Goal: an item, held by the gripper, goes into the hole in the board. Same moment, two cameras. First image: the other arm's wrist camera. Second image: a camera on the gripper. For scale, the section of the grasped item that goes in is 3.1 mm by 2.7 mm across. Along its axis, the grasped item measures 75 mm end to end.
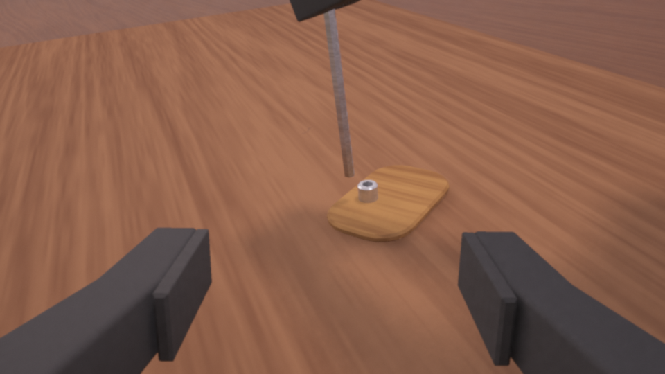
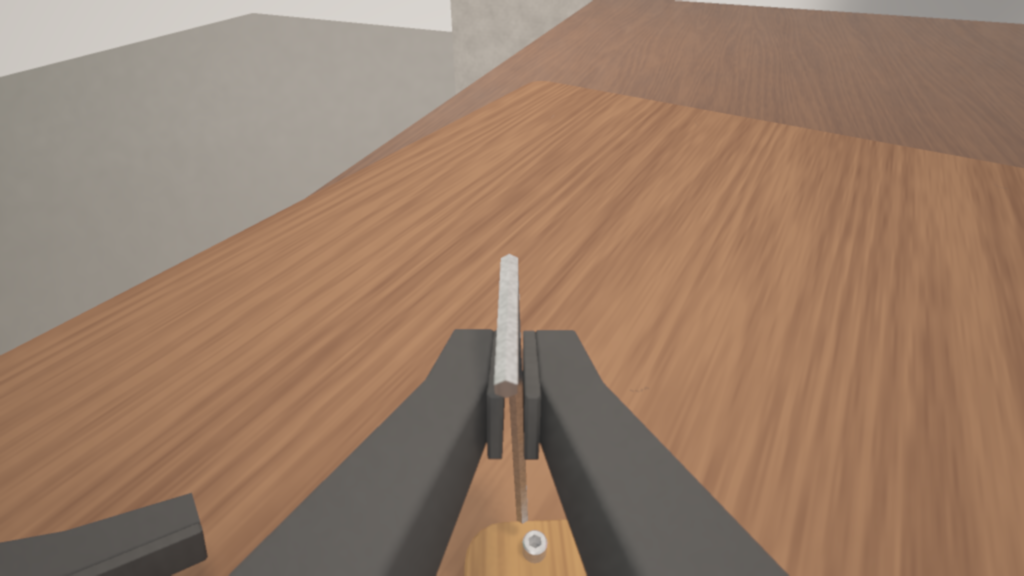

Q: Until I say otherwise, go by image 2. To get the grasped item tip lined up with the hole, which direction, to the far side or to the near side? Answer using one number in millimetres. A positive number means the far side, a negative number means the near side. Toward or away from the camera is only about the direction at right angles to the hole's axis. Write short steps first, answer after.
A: Image 2: tip at (522,518), hole at (535,541)
Image 1: tip at (349,175), hole at (367,184)
Let g be the gap along the axis, d the offset away from image 2's camera, and s the offset to the right in image 2
s ≈ -3.3 mm
In image 2 it looks 4.8 mm out along the axis: 0.45 g + 0.89 d + 0.02 s = 4.8
In image 1 it looks 2.8 mm out along the axis: 0.88 g + 0.3 d + 0.37 s = 2.8
Solving: g = 3.3 mm, d = 3.8 mm
So: -3.8
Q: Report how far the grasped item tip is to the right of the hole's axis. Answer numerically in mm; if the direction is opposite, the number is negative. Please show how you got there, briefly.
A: Tip at (522,518), hole at (535,541)
Gap along the axis ≈ 3.3 mm
Pushed straight in, it lands at (522,524)
Its miss has a component of 13.8 px left
Scale that way ≈ 4.13 px/mm
Offset = 13.8 / 4.13 = 3.3 mm
So: -3.3
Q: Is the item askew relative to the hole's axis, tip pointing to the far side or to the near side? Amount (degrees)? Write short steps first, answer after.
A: Tip at (522,518)
50 mm back along its center line: (514,371)
If it were straight, that would be at (527,376)
The difference has a component of 3.8 px to the far side
At about 4.03 px/mm, that's 3.8 / 4.03 = 0.9 mm
Its top leans asin(0.9 / 50) = 1° that way, so its tip points to the near side
So: 1° to the near side
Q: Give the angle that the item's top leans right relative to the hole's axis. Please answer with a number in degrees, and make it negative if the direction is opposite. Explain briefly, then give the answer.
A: Tip at (522,518)
50 mm back along its center line: (514,371)
If it were straight, that would be at (527,376)
The difference has a component of 12.6 px left
At about 5.43 px/mm, that's 12.6 / 5.43 = 2.3 mm
Its top leans asin(2.3 / 50) = 3° that way, so its tip points right
So: -3
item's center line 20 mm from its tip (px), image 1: (341,112)
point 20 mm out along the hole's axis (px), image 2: (538,495)
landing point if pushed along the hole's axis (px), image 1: (350,185)
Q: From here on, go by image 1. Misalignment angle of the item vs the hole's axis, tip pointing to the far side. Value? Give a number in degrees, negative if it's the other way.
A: 1
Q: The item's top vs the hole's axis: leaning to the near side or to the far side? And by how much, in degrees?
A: 1° to the near side
